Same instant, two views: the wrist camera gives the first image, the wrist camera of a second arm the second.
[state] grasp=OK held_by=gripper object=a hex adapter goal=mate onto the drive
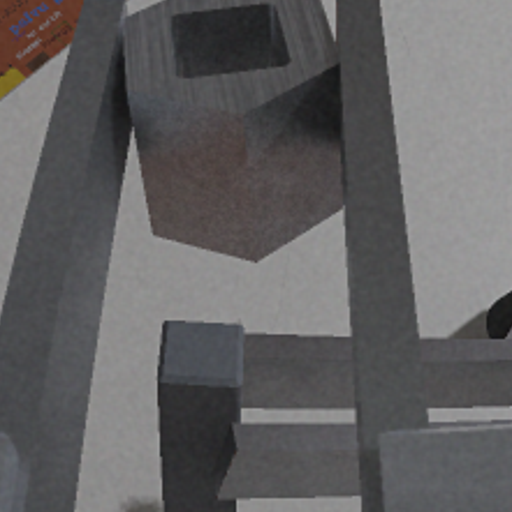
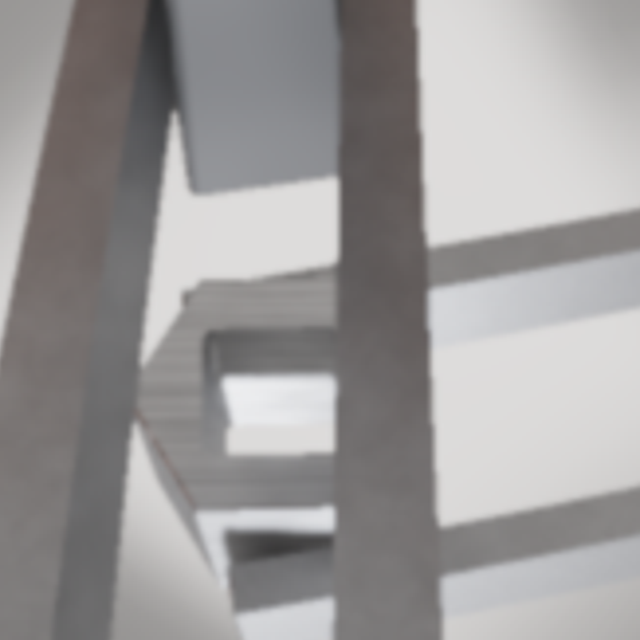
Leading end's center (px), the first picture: (241, 186)
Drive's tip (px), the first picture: (201, 349)
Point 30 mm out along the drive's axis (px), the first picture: (204, 201)
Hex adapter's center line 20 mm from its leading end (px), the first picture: (229, 64)
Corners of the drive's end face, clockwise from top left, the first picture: (168, 320), (238, 324), (236, 378), (162, 374)
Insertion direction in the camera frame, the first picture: [-0.12, 0.83, 0.55]
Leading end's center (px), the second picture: (270, 389)
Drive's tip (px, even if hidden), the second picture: (256, 133)
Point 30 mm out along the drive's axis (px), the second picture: (269, 333)
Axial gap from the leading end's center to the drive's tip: 32.4 mm
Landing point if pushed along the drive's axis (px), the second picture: (256, 180)
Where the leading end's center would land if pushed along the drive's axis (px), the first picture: (233, 347)
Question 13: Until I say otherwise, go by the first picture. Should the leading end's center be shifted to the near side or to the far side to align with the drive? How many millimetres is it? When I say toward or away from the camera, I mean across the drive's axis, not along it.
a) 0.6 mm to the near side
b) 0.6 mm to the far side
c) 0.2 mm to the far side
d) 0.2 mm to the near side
a
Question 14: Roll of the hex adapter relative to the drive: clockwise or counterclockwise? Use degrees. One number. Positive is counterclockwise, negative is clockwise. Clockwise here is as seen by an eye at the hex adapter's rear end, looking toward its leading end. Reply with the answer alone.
10
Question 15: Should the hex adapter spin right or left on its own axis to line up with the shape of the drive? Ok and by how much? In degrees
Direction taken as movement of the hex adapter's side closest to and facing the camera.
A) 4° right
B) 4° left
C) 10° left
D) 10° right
C
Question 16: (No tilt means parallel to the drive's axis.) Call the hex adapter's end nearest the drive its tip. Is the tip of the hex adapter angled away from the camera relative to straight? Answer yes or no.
yes
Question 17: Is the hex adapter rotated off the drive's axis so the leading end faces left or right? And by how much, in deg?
Right, 6°
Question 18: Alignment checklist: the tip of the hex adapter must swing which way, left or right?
left
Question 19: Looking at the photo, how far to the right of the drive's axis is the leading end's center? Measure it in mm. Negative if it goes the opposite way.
4.7
